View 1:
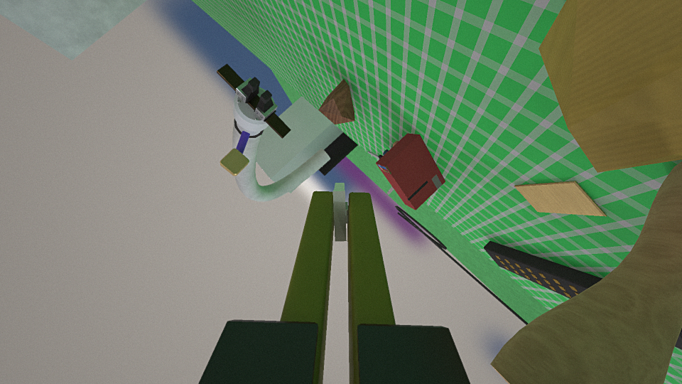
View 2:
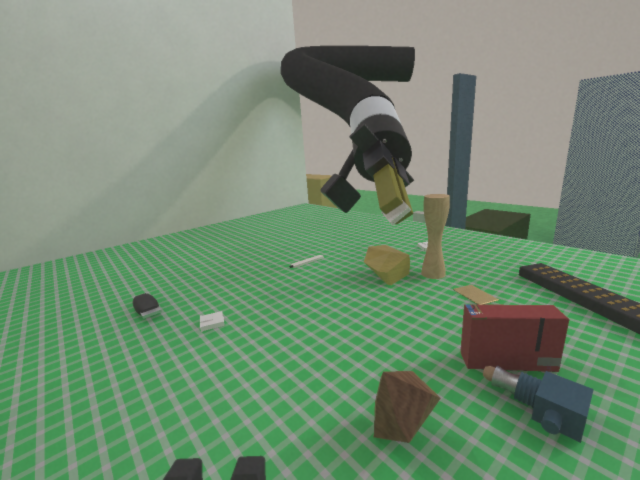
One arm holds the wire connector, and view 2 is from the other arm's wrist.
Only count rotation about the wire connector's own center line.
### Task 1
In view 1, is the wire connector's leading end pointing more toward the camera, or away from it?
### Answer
away
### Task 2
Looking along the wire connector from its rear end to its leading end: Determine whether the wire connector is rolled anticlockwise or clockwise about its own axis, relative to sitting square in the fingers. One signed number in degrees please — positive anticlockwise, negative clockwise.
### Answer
3
